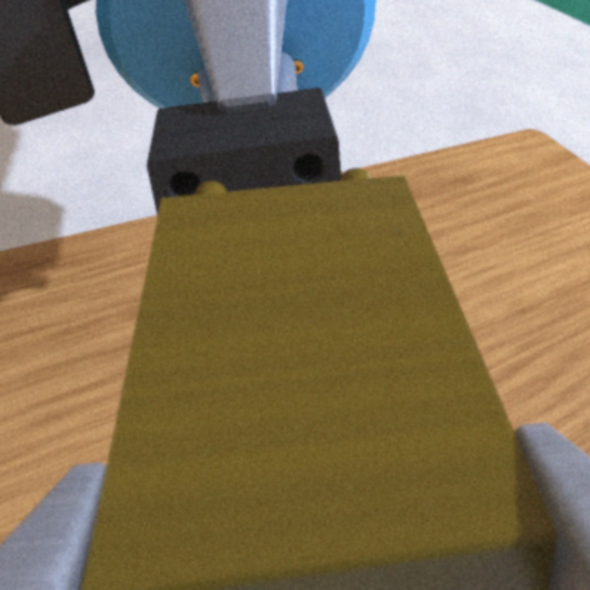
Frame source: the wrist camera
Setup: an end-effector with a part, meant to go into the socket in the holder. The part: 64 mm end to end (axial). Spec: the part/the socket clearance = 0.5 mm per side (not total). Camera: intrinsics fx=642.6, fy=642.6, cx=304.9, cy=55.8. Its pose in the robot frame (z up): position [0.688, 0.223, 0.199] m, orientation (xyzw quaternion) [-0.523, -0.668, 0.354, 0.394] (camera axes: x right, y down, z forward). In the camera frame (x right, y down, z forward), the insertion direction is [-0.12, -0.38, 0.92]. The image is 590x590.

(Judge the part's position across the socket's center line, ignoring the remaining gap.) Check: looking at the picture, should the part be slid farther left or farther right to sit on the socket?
Farther left
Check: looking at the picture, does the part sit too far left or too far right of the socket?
Too far right
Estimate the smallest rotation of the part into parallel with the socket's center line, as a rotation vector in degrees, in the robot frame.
[0, 1, 2]
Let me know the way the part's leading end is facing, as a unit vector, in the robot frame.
[-0.97, -0.22, -0.09]
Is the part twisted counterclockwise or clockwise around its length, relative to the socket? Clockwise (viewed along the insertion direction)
clockwise
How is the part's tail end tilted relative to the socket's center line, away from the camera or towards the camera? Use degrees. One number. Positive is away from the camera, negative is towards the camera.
-1
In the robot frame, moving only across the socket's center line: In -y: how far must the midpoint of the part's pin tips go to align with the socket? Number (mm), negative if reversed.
4
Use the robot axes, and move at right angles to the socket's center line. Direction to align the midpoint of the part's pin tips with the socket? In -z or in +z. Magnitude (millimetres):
9 mm -z
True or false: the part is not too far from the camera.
True
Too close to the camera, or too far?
Too close.
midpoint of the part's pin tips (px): [283, 185]
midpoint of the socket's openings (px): [247, 176]
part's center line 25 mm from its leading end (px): [293, 285]
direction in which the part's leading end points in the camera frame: [-0.09, -0.37, 0.93]
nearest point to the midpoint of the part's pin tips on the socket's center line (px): [250, 228]
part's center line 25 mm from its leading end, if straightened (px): [299, 287]
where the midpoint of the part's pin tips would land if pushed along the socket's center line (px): [275, 138]
